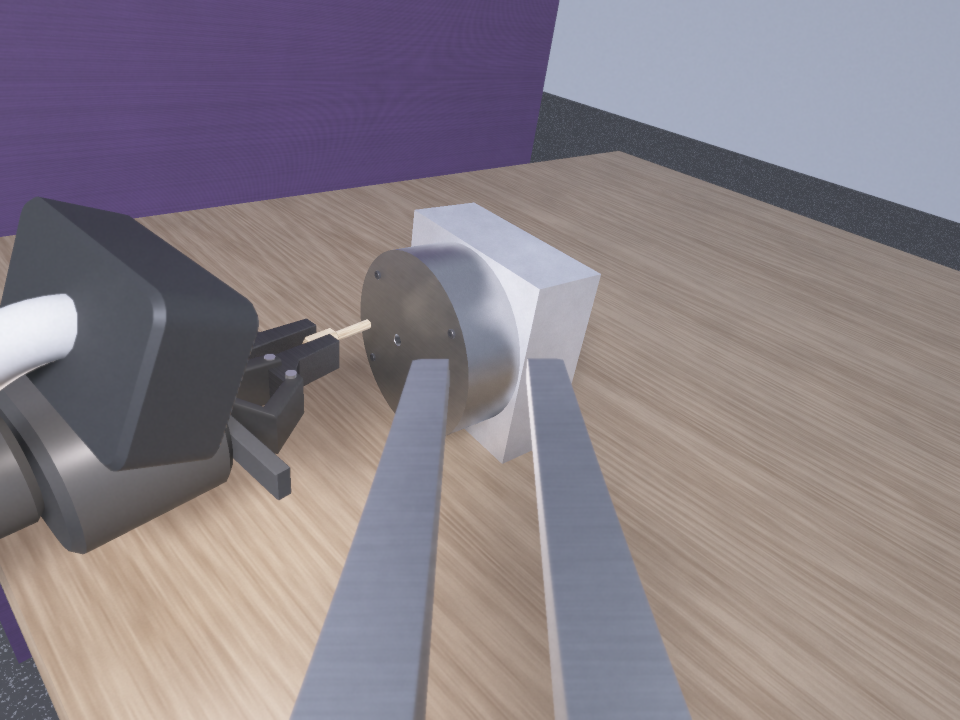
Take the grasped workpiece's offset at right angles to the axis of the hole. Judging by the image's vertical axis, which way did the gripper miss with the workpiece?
Up
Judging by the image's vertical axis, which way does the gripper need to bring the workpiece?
Down
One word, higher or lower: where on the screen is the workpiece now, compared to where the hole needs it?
higher
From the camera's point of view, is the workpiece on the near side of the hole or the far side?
The far side.
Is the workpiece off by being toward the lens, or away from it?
Away from the lens, 3.3 mm.
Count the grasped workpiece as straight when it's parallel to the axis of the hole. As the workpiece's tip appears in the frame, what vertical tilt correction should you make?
Tip tilted down
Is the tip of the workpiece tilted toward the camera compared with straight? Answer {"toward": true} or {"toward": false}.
{"toward": false}
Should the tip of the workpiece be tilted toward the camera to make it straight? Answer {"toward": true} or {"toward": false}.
{"toward": true}
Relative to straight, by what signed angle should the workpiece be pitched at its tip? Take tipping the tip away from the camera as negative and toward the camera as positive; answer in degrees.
+8°
